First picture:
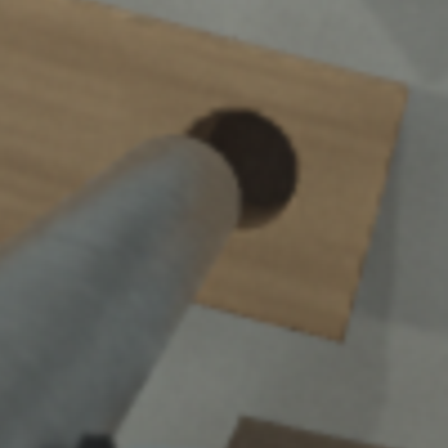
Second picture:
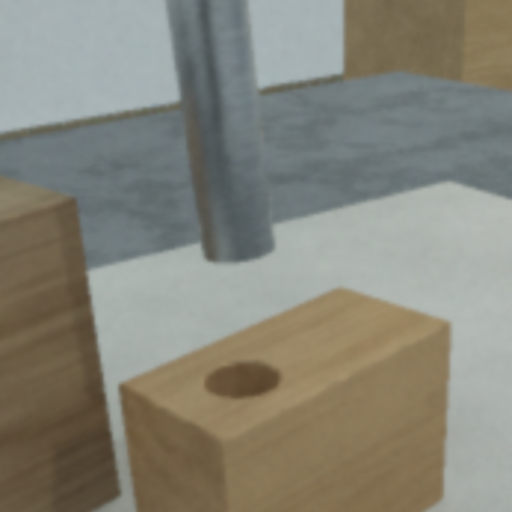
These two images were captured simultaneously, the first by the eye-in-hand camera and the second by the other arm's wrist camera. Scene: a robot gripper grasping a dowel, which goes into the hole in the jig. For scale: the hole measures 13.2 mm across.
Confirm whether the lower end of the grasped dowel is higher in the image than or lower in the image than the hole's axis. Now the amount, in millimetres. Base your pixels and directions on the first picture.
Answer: Lower, 1 mm
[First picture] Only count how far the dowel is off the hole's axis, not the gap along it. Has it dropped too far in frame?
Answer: Yes
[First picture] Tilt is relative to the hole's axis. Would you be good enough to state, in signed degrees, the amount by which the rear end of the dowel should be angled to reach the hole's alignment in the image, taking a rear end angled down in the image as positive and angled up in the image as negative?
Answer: -4°
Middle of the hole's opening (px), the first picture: [235, 170]
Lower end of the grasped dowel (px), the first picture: [174, 200]
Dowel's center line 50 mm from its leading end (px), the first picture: [35, 354]
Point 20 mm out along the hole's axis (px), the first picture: [210, 188]
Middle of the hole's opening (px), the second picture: [241, 378]
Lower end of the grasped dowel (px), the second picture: [239, 251]
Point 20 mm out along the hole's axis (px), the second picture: [234, 269]
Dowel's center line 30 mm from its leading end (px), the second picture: [214, 59]
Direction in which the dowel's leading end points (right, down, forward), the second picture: [0.14, 0.90, 0.42]
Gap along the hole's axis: 22 mm
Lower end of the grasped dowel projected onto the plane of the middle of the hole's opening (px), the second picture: [247, 369]
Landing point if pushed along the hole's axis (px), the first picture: [206, 178]
